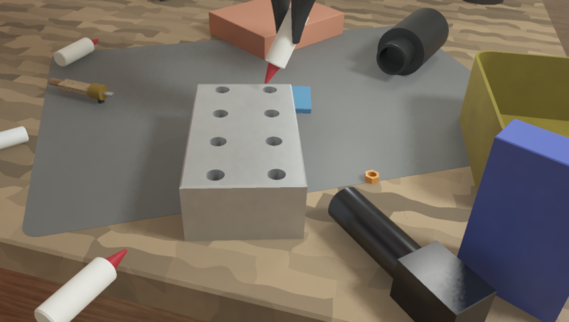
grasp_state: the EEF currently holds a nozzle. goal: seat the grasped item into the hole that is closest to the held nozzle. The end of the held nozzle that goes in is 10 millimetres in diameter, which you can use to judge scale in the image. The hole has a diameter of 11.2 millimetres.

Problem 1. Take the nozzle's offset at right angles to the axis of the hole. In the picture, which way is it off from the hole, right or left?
left

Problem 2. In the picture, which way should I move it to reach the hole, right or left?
right

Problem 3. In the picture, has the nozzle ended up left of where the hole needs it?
Yes

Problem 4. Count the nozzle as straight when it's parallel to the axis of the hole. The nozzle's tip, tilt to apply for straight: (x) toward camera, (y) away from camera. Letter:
y

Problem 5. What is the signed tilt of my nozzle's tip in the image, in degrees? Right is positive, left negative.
-25°

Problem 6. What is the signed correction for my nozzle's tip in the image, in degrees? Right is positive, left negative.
25°

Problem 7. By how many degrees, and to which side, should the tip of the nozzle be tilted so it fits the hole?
25° to the right
